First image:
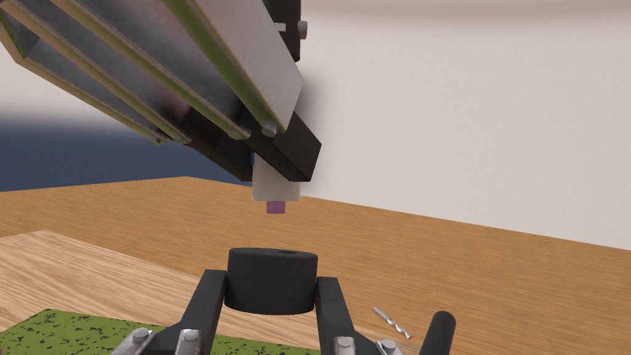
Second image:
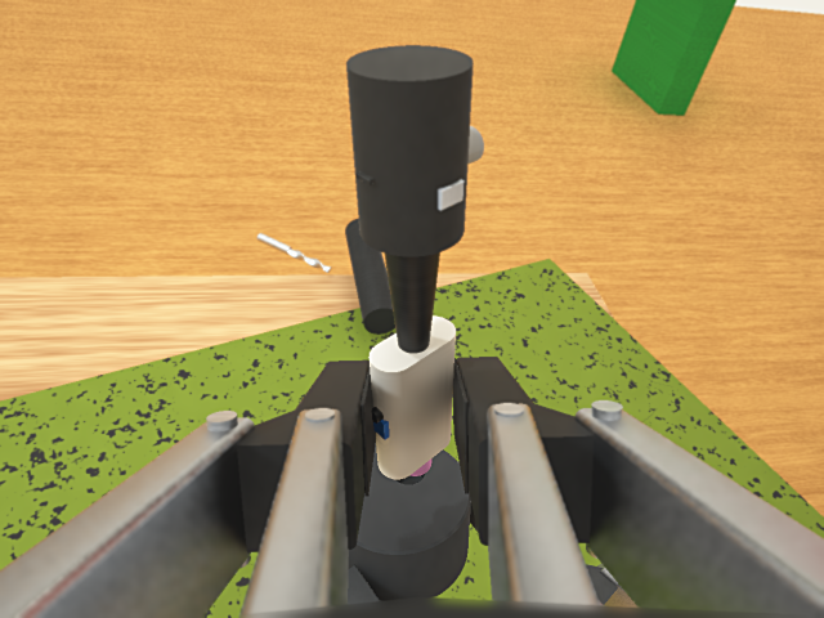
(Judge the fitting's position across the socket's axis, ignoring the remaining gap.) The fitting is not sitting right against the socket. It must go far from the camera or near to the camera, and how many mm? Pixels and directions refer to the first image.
Far from the camera, by 11 mm.

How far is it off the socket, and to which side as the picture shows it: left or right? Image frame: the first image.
7 mm to the left

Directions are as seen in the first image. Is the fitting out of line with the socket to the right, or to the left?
left

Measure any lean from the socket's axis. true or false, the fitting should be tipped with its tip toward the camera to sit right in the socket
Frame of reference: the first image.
true

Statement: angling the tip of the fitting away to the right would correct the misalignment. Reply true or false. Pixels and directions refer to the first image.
false

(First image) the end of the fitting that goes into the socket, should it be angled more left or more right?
left

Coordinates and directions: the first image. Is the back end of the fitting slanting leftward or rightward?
It slants leftward.
